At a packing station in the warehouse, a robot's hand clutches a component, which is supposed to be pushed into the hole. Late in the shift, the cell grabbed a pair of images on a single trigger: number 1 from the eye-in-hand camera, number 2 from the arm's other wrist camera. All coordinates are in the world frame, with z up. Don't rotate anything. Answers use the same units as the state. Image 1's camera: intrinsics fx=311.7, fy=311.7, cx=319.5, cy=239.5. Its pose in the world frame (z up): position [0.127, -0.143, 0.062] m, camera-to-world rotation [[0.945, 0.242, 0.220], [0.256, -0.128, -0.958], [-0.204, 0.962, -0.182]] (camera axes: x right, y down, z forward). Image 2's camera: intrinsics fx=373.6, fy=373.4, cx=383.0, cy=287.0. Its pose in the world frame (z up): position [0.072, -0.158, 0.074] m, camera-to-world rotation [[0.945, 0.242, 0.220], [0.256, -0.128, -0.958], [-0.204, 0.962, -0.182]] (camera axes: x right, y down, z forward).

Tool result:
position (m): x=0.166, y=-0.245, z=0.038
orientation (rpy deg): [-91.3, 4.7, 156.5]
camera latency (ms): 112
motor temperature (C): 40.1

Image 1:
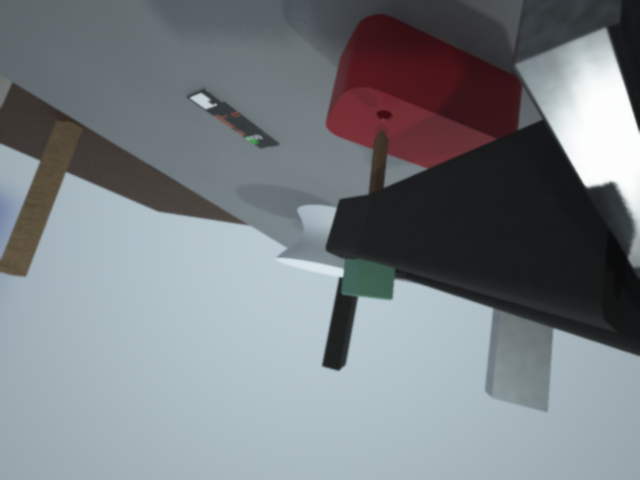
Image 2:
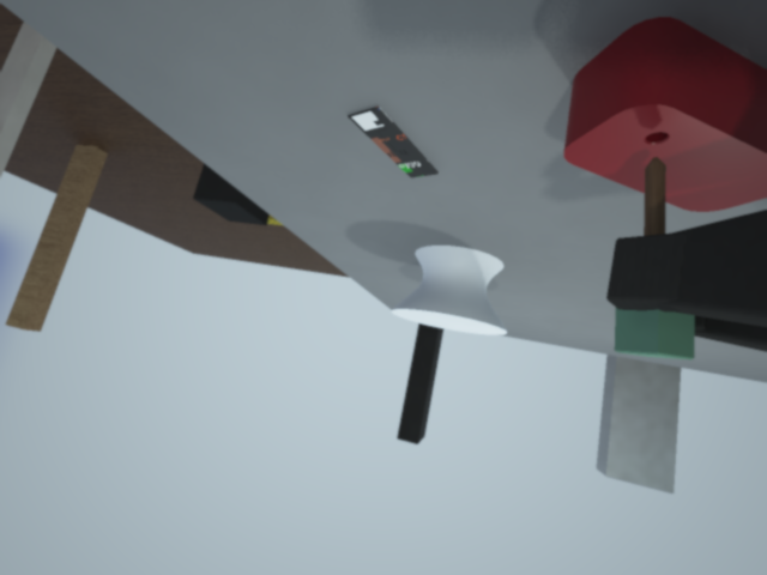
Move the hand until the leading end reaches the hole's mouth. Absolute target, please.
x=0.166, y=-0.245, z=0.032
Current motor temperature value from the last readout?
40.1 C
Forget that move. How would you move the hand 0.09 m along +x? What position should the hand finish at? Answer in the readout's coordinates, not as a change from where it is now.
x=0.256, y=-0.245, z=0.038
